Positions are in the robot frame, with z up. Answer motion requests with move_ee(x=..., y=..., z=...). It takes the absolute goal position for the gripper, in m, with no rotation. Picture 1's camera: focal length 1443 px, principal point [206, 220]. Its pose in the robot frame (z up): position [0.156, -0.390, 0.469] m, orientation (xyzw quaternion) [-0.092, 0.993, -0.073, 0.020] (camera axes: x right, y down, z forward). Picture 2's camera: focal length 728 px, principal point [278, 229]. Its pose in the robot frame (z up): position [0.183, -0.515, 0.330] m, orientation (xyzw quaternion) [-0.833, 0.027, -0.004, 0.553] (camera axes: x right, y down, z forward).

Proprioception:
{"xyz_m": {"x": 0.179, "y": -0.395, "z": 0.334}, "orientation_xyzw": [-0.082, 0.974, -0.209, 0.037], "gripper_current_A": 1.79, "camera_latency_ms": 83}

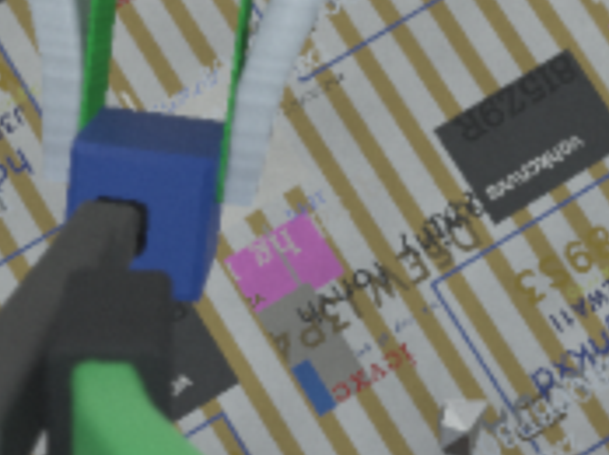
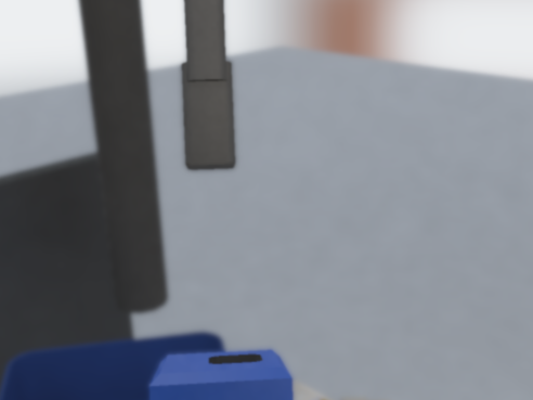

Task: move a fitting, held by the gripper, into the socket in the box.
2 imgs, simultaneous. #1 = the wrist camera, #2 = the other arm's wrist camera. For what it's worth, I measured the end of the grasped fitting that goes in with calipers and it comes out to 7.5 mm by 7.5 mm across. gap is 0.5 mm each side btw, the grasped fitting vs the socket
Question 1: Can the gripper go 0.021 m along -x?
move_ee(x=0.158, y=-0.395, z=0.334)
